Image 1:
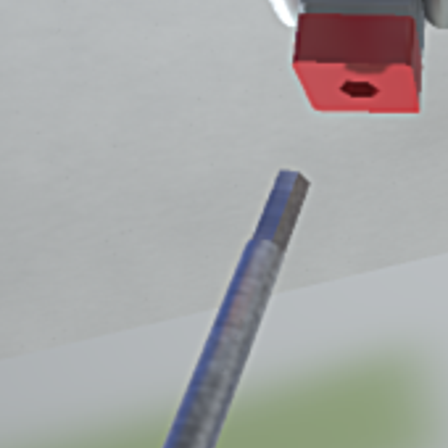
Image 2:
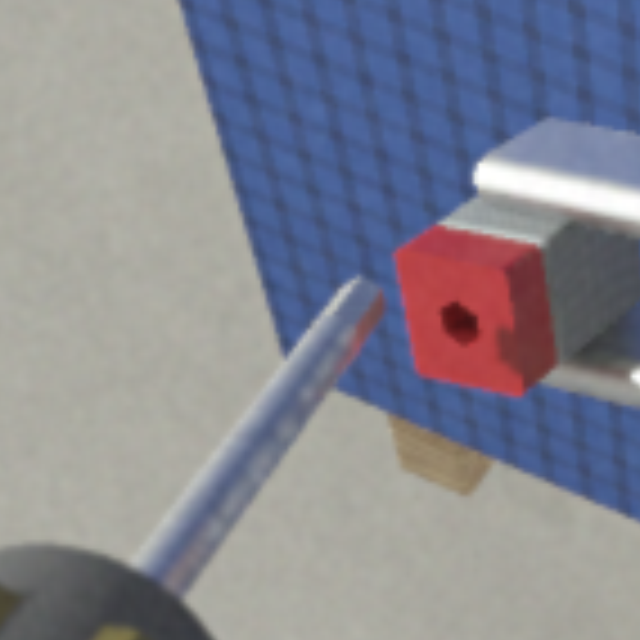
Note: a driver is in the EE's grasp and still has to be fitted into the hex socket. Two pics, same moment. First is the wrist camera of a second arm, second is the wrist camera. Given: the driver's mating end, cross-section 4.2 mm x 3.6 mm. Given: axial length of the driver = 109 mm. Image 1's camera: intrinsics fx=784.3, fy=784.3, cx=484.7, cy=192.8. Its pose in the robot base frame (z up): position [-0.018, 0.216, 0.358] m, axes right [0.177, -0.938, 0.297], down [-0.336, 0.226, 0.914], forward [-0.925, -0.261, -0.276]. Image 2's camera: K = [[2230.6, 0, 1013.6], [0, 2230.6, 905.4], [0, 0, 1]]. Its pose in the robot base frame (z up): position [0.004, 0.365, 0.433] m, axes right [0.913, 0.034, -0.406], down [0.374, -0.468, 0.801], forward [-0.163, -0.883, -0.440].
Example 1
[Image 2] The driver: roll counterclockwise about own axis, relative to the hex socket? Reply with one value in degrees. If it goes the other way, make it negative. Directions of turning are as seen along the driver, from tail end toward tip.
0.6

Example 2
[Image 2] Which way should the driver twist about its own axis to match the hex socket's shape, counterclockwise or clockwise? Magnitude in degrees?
clockwise, 0.6°

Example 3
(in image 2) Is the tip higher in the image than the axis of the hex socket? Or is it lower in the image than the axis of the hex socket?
higher

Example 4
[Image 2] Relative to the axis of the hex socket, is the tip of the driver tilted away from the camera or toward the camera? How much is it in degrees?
away, 21.2°

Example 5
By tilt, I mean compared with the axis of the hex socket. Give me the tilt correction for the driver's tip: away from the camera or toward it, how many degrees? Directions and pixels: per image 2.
Toward the camera, 21.2°

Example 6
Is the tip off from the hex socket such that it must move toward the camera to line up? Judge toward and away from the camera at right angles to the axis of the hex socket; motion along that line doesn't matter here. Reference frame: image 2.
no

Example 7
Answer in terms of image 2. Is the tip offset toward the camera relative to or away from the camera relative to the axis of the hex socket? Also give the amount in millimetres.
toward, 3 mm
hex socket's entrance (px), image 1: (359, 89)
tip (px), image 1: (292, 180)
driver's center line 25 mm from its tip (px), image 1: (213, 383)
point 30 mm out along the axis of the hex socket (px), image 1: (335, 357)
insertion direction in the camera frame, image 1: [0.03, -0.94, 0.33]
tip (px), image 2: (365, 298)
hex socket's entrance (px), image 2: (460, 324)
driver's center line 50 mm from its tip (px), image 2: (184, 544)
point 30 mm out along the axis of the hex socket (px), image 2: (260, 470)
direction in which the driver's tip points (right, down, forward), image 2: [0.02, -0.57, 0.82]
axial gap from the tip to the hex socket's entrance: 10 mm
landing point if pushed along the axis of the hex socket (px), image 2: (432, 252)
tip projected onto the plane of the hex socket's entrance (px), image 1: (302, 94)
